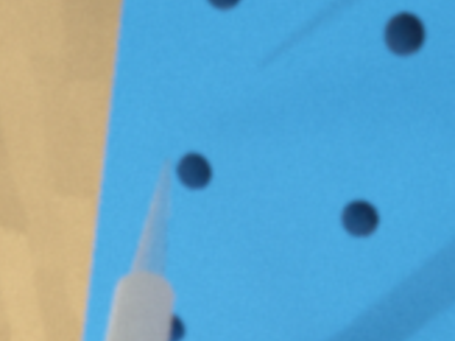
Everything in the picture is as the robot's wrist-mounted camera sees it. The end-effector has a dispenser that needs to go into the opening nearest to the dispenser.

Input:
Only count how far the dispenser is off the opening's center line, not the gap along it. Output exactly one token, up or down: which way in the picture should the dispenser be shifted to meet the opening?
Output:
down
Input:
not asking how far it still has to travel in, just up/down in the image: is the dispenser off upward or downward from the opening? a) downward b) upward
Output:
b
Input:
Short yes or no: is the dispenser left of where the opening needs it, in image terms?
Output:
Yes
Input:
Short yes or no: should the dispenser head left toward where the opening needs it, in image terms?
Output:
No
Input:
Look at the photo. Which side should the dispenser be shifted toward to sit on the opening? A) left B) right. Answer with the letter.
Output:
B
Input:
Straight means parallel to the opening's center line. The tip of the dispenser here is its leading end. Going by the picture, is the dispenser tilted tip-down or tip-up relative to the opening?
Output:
tip-up
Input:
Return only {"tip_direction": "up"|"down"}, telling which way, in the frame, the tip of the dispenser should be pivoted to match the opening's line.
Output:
{"tip_direction": "down"}
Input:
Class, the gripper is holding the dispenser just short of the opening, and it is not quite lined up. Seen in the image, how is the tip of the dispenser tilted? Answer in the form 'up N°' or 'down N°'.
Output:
up 17°
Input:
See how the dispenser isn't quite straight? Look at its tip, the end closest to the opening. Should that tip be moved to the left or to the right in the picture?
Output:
Right
